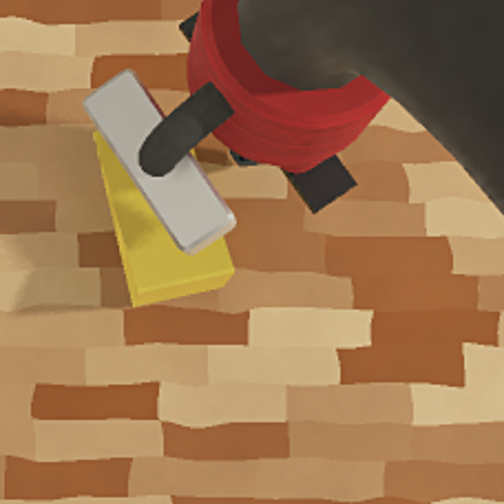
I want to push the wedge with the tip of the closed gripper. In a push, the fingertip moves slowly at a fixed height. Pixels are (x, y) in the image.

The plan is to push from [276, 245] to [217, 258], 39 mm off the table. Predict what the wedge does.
It slides, and turns clockwise by about 10° (seen from above).
